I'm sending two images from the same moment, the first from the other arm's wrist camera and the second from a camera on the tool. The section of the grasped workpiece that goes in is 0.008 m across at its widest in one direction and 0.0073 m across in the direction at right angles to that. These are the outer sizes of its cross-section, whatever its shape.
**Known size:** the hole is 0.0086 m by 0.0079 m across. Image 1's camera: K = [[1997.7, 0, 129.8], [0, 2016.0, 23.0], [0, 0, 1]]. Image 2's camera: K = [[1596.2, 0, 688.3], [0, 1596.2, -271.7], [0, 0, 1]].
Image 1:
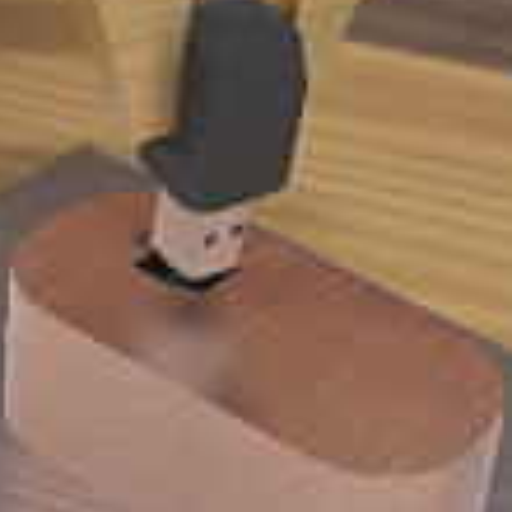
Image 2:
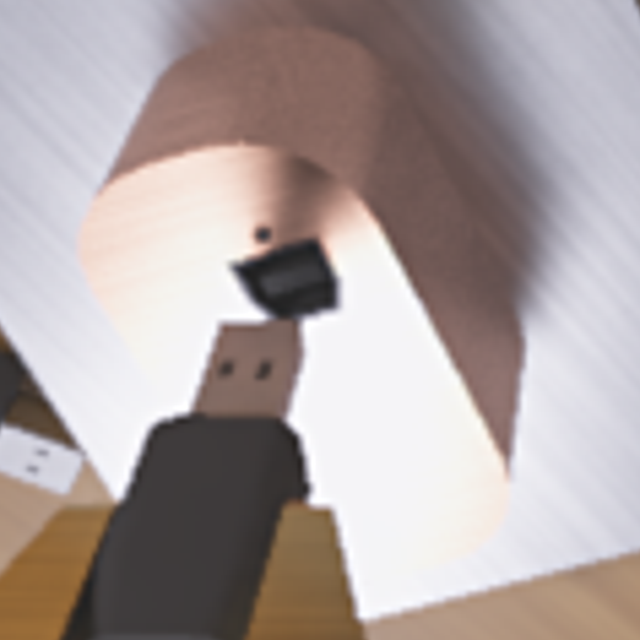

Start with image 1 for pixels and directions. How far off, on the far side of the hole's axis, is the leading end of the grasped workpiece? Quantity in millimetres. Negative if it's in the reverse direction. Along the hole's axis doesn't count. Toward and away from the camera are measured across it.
-3.9
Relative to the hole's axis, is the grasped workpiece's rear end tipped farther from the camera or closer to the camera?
Closer
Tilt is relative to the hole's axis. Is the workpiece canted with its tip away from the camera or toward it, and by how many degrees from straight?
Tip away from the camera, 6°
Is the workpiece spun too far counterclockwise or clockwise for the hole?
Clockwise
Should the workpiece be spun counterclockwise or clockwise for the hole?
Counterclockwise
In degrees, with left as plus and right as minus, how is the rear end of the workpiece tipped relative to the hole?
-3°
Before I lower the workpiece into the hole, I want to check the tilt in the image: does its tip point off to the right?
No
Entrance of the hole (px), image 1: (189,264)
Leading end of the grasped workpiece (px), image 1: (197,254)
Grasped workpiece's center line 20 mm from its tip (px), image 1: (223,112)
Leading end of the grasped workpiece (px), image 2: (266,344)
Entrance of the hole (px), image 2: (291,284)
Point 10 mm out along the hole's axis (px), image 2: (266,363)
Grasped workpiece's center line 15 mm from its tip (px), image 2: (222,487)
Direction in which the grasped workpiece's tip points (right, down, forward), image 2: [0.03, -0.50, 0.86]
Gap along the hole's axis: 4.1 mm
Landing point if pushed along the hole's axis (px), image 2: (276,312)
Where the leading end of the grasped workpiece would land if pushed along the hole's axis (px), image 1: (194,284)
